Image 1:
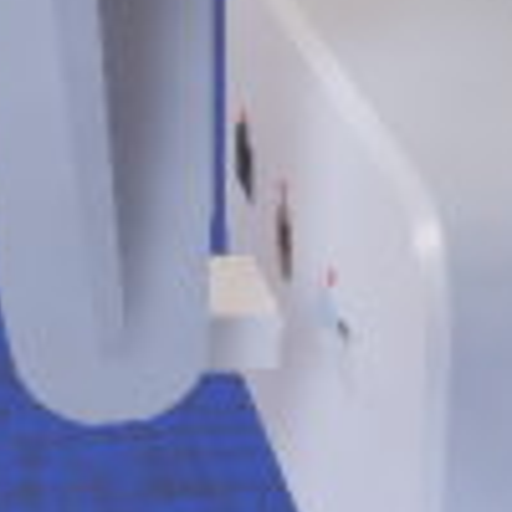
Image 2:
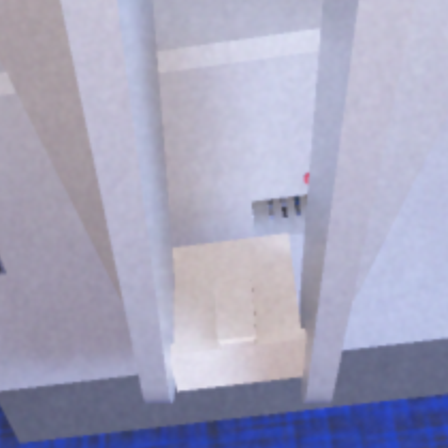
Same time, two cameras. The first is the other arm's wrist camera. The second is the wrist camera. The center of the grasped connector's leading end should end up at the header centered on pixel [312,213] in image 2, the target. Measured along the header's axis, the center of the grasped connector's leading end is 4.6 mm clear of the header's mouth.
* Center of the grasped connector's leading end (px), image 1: (268, 310)
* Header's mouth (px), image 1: (332, 333)
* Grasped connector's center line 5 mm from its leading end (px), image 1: (224, 312)
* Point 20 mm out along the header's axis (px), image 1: (146, 347)
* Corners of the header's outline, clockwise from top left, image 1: (316, 271), (351, 336), (349, 399), (315, 331)
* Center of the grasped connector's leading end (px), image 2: (232, 256)
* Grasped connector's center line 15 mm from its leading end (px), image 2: (238, 327)
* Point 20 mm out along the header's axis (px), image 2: (327, 309)
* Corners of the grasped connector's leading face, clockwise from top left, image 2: (172, 246), (288, 231), (291, 267), (180, 280)
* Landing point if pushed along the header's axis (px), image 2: (231, 236)
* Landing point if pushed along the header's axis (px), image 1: (309, 307)
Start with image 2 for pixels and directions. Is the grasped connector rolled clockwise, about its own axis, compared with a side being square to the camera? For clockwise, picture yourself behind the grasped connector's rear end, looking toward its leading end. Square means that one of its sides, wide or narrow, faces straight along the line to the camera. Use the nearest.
No
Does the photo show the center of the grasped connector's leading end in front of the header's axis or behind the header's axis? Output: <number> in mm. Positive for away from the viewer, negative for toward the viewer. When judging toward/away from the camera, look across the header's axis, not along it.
2
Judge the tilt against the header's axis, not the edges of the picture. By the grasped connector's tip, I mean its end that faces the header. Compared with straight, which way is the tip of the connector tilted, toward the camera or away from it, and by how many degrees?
Away from the camera, 2.5°
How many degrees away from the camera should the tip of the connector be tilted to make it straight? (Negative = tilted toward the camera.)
-2.5°
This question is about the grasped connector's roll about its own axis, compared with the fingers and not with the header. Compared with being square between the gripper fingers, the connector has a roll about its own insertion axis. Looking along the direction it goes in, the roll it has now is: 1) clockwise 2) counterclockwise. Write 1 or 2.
2
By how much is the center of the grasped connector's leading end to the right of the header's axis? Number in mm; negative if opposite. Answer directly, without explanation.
-12
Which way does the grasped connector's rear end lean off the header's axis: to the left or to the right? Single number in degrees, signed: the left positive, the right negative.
0.1
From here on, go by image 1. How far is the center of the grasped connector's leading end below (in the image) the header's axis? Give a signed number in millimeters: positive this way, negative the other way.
-3
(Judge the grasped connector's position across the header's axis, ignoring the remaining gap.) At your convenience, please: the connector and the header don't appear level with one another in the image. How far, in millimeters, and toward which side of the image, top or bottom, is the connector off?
Toward the top, 3 mm
